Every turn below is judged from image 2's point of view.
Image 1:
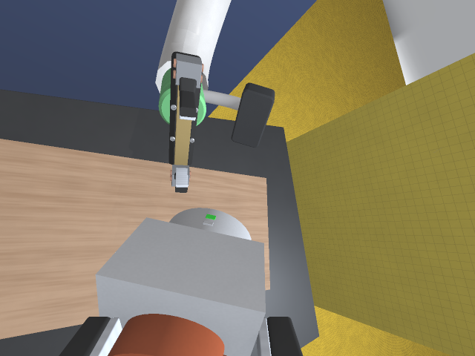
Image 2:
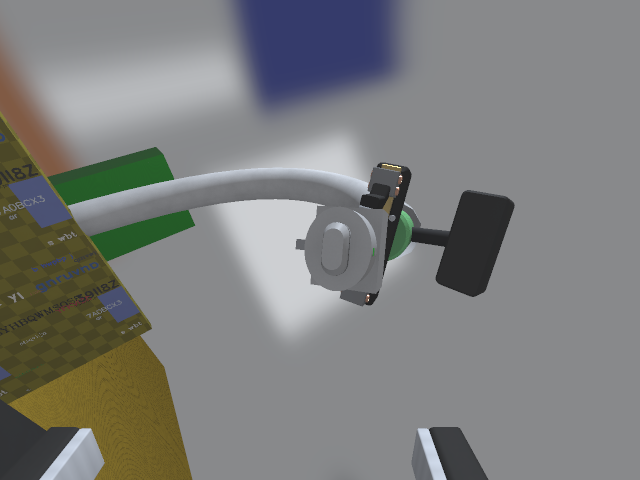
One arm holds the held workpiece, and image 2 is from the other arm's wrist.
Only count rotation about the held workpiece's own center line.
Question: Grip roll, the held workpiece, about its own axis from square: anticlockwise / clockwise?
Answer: anticlockwise
